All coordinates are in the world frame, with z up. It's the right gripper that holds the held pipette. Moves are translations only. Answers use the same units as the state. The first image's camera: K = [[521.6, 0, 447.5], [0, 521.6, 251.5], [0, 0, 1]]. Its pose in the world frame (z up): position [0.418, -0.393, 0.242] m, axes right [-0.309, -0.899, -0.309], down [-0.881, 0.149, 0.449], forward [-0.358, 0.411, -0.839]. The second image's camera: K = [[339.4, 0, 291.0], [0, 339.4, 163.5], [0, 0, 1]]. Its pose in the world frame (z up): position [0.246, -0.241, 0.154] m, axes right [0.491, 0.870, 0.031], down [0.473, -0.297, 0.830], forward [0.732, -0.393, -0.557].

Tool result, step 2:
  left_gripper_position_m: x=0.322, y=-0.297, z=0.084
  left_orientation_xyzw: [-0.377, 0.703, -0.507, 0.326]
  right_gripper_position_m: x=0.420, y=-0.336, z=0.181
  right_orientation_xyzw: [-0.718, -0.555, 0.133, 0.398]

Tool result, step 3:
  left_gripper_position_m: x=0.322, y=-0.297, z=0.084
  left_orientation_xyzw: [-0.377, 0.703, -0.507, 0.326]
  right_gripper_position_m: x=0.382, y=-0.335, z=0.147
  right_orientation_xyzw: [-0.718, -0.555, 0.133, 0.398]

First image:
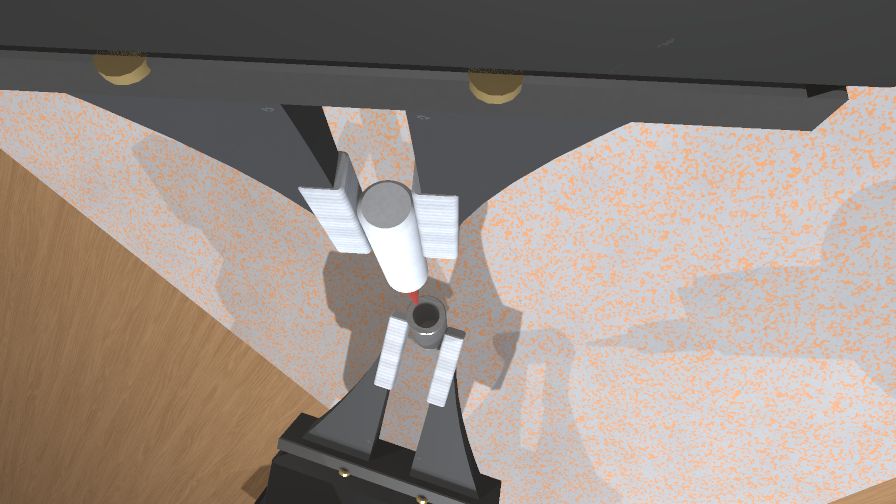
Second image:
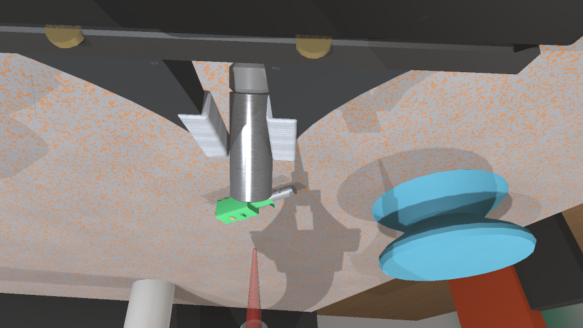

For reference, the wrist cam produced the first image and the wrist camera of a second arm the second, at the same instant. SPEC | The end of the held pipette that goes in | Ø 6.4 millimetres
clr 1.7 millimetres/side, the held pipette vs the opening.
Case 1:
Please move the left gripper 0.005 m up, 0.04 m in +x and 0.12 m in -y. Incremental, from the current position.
x=0.040, y=-0.120, z=0.005

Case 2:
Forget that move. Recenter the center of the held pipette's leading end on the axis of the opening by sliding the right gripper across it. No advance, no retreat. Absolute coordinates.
x=0.382, y=-0.337, z=0.146
